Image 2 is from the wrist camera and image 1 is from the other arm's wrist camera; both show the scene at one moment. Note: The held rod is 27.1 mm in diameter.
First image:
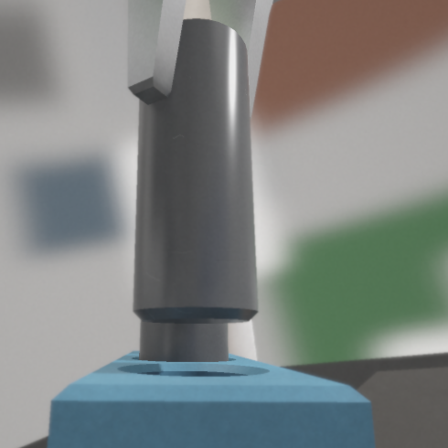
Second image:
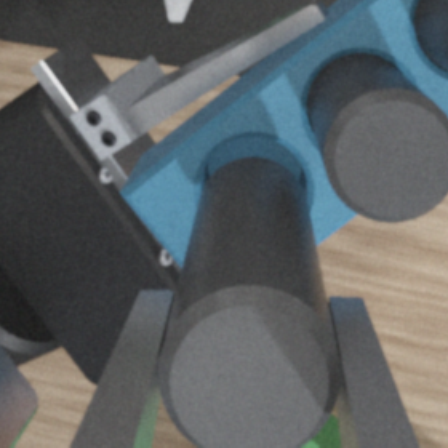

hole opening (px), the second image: (253, 191)
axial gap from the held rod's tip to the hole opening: 10 mm
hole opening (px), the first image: (192, 368)
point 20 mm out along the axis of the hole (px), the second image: (252, 222)
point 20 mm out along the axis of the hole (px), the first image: (192, 275)
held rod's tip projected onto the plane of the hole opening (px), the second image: (253, 193)
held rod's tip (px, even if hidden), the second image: (253, 208)
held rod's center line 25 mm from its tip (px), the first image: (194, 211)
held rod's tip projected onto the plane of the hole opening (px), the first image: (195, 368)
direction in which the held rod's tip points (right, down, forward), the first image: [-0.01, 0.98, -0.22]
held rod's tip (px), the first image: (195, 321)

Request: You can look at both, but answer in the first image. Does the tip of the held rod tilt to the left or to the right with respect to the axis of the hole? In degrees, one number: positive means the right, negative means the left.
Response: 0.3

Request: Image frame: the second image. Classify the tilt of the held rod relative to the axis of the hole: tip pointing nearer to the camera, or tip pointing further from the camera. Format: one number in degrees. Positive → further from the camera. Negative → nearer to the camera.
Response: 0.5
